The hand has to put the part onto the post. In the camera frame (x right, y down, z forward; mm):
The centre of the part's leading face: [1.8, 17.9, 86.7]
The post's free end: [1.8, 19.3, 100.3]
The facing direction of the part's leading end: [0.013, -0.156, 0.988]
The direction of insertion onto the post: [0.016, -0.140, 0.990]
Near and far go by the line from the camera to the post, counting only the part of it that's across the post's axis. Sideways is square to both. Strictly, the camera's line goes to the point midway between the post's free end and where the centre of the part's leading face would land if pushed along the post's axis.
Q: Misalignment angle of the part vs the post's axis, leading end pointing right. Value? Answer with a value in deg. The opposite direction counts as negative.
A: 0
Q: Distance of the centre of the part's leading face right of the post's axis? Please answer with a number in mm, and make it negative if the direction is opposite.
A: 0
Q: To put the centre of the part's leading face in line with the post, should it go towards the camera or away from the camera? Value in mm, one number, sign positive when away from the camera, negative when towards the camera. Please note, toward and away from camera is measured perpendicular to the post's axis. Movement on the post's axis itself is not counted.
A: 3
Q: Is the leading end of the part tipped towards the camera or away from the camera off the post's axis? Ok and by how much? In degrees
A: towards, 1 degree
